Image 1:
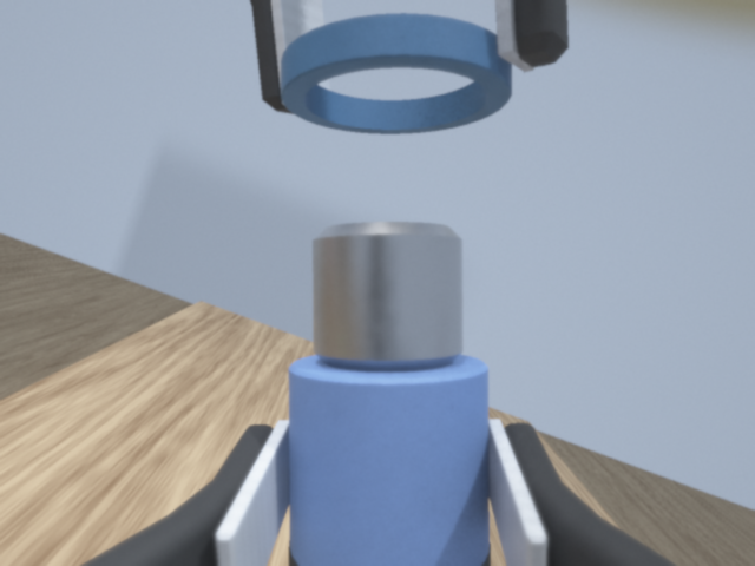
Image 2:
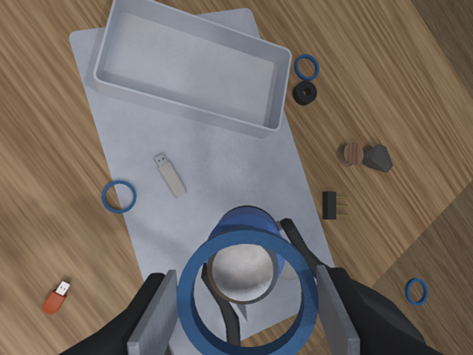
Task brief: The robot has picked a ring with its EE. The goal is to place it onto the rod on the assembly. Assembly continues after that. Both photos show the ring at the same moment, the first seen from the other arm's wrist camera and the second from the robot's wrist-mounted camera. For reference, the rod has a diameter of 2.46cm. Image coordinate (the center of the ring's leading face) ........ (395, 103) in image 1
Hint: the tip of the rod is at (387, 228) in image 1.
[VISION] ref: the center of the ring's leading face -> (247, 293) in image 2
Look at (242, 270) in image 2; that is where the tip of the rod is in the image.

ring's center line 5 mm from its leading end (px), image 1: (395, 73)
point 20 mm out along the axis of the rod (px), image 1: (386, 108)
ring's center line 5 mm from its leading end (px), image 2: (246, 300)
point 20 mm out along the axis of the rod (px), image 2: (239, 291)
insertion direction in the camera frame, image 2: [0.06, -0.01, 1.00]
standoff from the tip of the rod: 20.2 mm
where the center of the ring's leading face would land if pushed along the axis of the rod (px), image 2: (248, 272)
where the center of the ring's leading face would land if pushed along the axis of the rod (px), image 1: (396, 227)
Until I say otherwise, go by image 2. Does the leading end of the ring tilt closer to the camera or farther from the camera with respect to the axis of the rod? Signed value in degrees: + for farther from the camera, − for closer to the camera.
0
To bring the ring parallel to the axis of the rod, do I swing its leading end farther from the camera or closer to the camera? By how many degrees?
0°
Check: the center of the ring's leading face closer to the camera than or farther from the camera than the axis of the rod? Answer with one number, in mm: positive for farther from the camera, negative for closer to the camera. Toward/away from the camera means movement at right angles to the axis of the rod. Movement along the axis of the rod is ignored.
0.3
